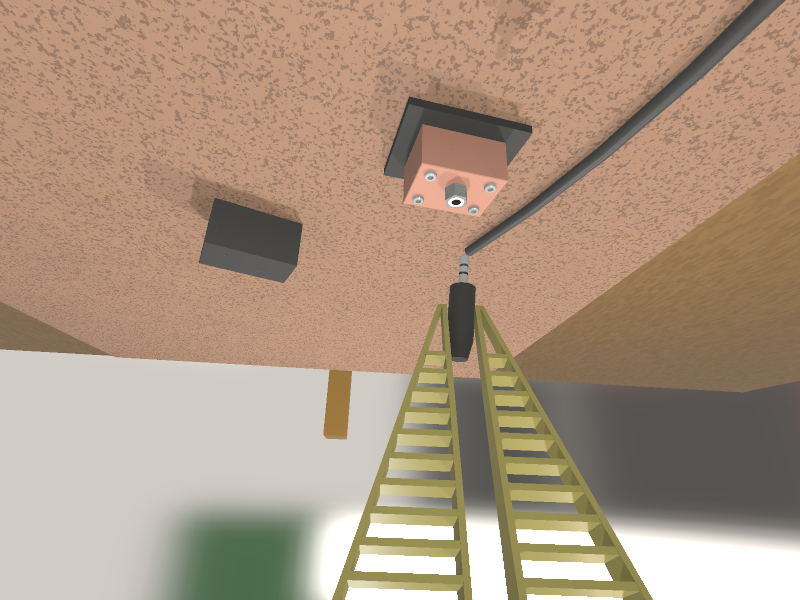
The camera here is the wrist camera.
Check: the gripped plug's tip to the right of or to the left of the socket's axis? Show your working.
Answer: Tip at [464, 256], socket at [456, 202]
Gap along the axis ≈ 26.6 mm
Pushed straight in, it lands at [463, 200]
Its miss has a component of 6.8 px right
Scale that way ≈ 2.41 px/mm
Offset = 6.8 / 2.41 = 2.8 mm
Answer: Right
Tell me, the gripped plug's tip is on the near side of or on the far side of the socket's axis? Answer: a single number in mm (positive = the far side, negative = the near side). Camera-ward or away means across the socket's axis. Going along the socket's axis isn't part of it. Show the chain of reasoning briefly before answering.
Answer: Tip at [464, 256], socket at [456, 202]
Gap along the axis ≈ 26.6 mm
Pushed straight in, it lands at [463, 200]
Its miss has a component of 1.8 px to the near side
Scale that way ≈ 1.42 px/mm
Offset = 1.8 / 1.42 = 1.3 mm
Answer: -1.3
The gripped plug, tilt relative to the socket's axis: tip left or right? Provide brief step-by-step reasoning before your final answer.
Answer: Tip at [464, 256]
30 mm back along its center line: [460, 327]
If it were straight, that would be at [466, 328]
The difference has a component of 6.1 px left
At about 2.76 px/mm, that's 6.1 / 2.76 = 2.2 mm
Its tail end leans asin(2.2 / 30) = 4° that way, so its tip points right
Answer: Right
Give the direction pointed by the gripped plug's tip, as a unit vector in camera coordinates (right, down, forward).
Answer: [0.12, -0.91, 0.40]
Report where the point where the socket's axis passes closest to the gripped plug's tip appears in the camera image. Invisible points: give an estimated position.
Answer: [457, 258]
